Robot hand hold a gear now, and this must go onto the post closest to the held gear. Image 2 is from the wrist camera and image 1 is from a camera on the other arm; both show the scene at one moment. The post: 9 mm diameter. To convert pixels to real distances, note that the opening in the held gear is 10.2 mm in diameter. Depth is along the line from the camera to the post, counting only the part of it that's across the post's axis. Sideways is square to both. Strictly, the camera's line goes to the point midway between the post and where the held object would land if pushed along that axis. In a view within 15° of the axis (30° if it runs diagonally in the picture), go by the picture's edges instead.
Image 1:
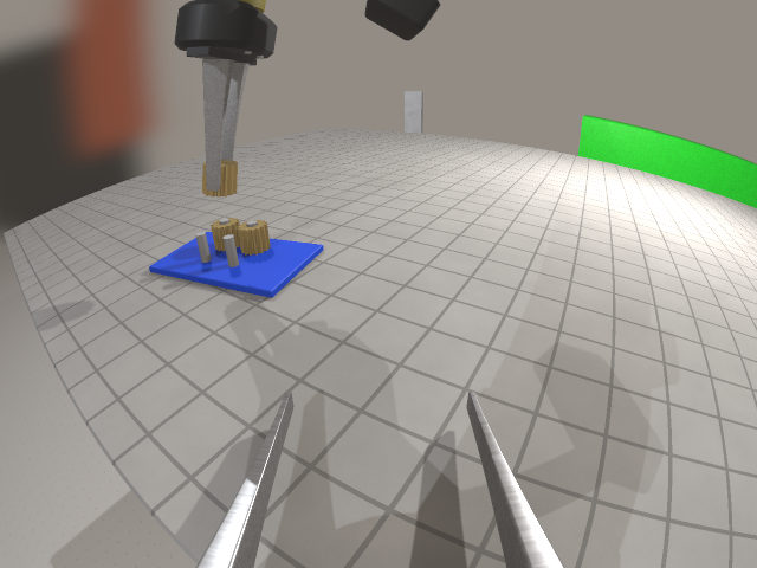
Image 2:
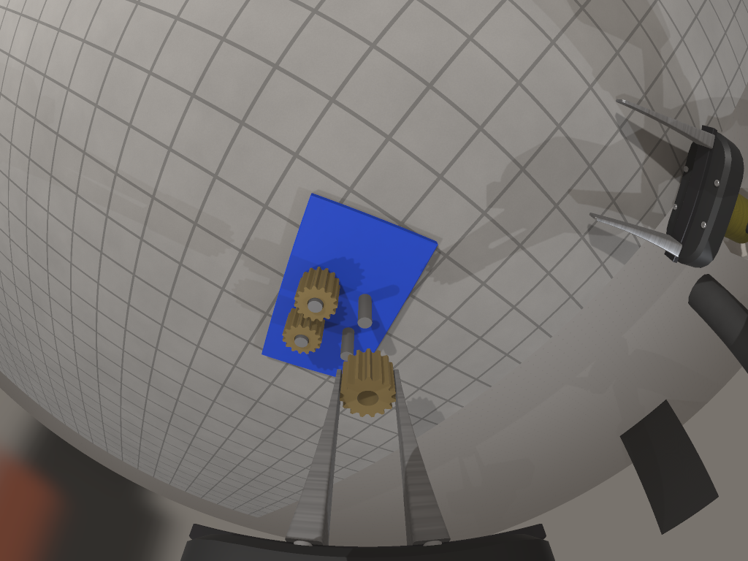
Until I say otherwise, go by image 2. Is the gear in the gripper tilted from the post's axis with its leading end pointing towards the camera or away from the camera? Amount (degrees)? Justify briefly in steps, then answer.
Leading end at (367, 369)
20 mm back along its center line: (367, 394)
If it were straight, that would be at (367, 399)
The difference has a component of 4.1 px towards the camera
At about 1.21 px/mm, that's 4.1 / 1.21 = 3.4 mm
Its back end leans asin(3.4 / 20) = 10° that way, so its leading end points away from the camera
So: Away, 10°

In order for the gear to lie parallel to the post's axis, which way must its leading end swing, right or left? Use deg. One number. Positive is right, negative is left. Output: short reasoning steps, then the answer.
Leading end at (367, 369)
20 mm back along its center line: (367, 394)
If it were straight, that would be at (367, 399)
The difference has a component of 0.1 px left
At about 2.07 px/mm, that's 0.1 / 2.07 = 0.0 mm
Its back end leans asin(0.0 / 20) = 0° that way
So: 0
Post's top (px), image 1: (228, 236)
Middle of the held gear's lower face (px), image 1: (219, 192)
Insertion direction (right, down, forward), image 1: [0.01, 0.86, 0.51]
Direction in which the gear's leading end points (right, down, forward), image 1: [-0.16, 0.86, 0.49]
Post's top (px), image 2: (364, 323)
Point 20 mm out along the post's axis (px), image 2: (364, 345)
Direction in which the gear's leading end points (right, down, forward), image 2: [0.00, -0.38, 0.93]
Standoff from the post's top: 38.1 mm
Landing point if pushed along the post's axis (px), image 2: (367, 323)
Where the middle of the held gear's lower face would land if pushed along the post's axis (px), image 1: (227, 237)

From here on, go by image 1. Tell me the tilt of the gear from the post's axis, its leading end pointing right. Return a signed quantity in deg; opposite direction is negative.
-9

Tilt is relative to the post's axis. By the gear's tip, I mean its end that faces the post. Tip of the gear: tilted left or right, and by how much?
Left by 9°
